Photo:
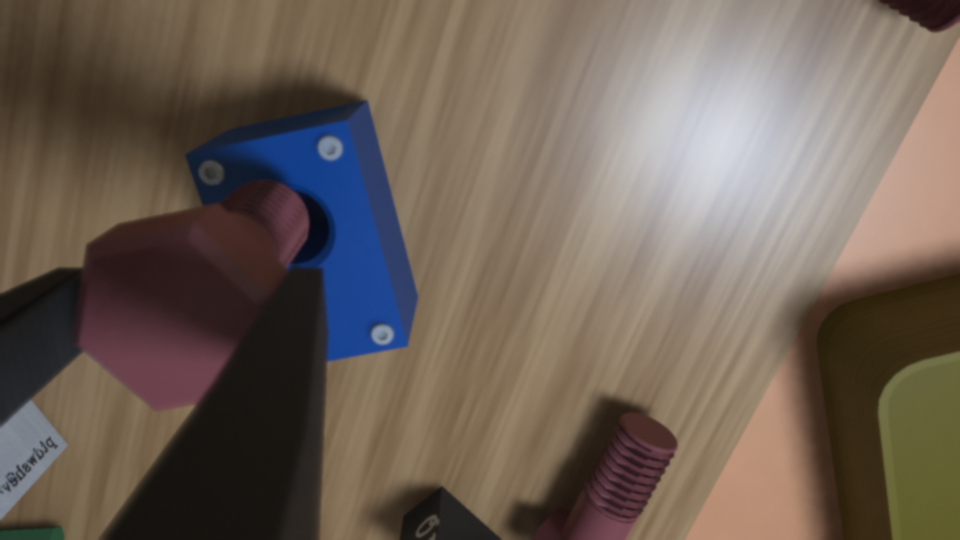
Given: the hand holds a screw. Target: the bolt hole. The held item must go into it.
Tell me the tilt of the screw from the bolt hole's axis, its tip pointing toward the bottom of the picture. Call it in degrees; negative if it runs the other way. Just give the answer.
0
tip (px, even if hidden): (268, 218)
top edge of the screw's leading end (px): (264, 181)

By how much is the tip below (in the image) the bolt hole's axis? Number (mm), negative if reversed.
-6.0

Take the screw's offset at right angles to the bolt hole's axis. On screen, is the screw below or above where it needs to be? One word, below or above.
above
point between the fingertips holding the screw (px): (198, 297)
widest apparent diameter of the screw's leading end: 79 px
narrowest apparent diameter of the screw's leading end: 70 px
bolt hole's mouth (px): (287, 229)
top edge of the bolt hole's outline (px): (284, 190)

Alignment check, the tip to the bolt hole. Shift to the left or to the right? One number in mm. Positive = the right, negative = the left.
1.4
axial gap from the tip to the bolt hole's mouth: 10.5 mm
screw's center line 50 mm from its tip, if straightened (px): (193, 301)
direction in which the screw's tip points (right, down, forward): [0.00, -0.35, 0.94]

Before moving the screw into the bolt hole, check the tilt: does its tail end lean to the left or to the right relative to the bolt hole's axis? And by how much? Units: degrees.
0°
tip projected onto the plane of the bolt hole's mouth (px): (279, 206)
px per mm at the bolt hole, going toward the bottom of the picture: 3.8
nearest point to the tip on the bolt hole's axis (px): (277, 242)
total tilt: 0°
